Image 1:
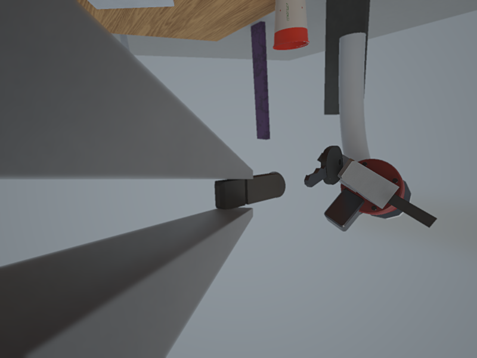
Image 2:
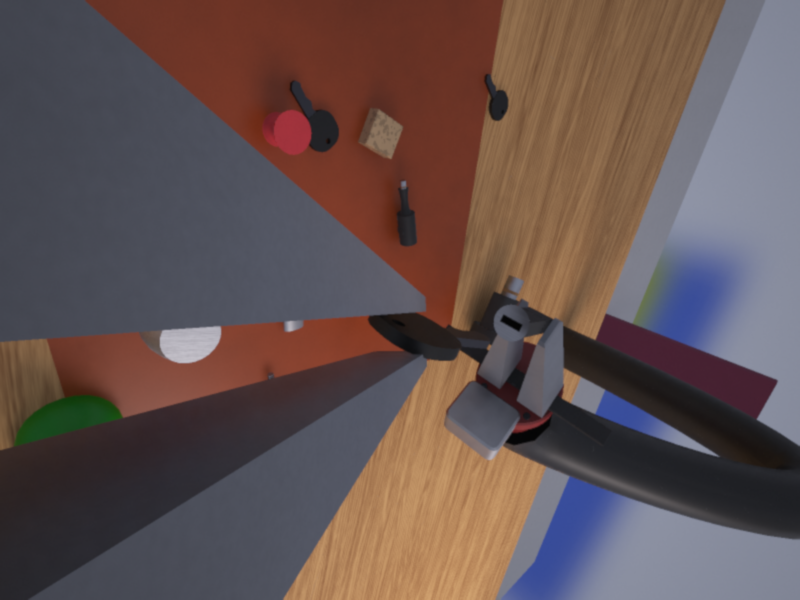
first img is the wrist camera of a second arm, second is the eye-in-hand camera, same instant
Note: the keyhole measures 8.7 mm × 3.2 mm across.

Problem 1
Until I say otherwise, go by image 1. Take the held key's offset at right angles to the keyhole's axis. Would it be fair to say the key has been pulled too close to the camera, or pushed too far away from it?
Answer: pulled
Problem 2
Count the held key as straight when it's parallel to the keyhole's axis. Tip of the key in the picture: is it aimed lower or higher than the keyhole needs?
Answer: lower
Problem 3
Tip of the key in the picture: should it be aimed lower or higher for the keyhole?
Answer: higher
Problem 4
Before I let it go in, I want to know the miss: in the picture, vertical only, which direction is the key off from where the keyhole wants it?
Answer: Down
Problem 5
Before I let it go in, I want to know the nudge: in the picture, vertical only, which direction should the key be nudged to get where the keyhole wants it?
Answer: Up
